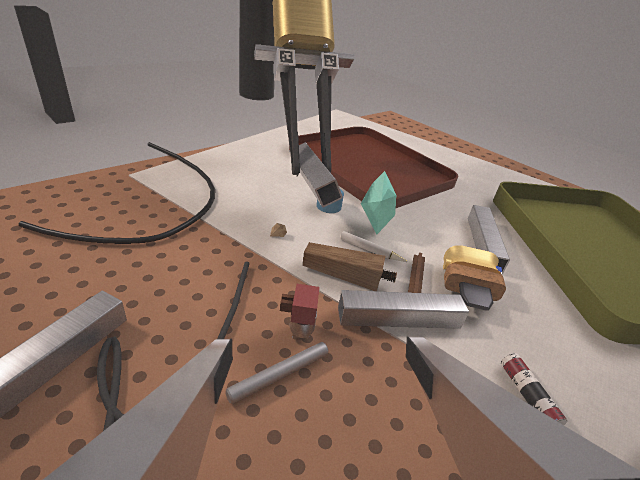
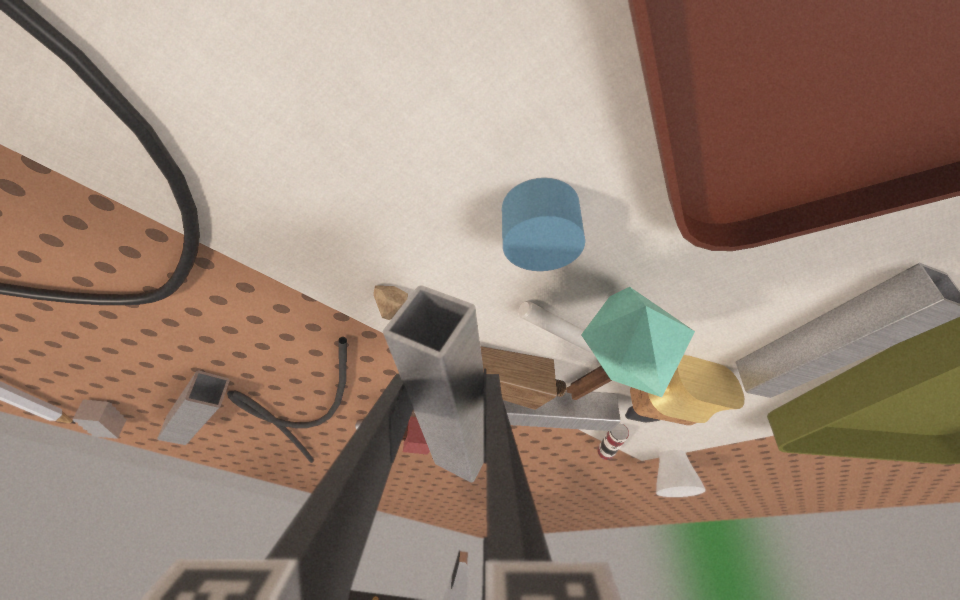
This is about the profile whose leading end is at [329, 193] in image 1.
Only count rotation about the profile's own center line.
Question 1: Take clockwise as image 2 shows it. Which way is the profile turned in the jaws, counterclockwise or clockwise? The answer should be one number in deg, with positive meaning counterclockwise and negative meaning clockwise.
-27.4
